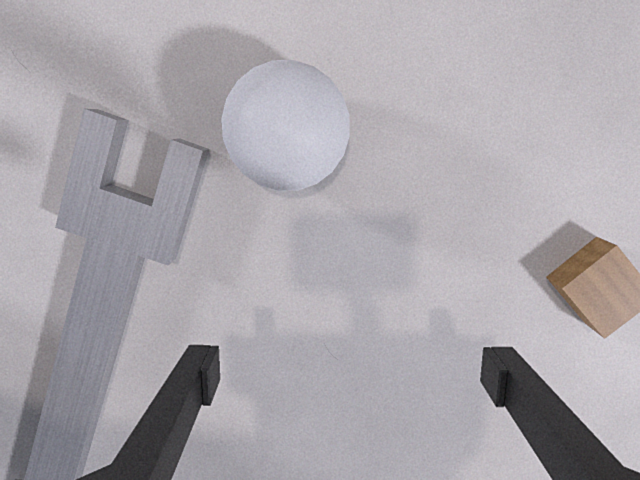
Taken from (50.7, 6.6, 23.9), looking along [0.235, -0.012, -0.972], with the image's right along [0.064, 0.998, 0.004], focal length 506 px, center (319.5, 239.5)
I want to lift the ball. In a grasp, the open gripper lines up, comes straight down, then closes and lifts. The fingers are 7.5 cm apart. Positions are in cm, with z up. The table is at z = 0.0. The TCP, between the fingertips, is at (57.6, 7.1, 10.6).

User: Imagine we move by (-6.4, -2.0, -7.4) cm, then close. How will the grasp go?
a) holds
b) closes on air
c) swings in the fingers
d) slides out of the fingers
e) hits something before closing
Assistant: a

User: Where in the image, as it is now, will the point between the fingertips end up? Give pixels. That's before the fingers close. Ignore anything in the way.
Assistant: (281, 134)

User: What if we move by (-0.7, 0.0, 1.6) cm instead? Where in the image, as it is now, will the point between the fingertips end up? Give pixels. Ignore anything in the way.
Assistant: (353, 369)

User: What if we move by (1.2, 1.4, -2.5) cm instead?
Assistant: (389, 359)

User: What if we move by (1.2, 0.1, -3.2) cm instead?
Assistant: (350, 350)

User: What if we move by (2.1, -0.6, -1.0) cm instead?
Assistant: (332, 411)

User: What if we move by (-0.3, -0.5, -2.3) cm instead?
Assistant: (331, 323)

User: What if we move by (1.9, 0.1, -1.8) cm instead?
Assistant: (354, 390)

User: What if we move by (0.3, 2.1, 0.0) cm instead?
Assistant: (424, 369)
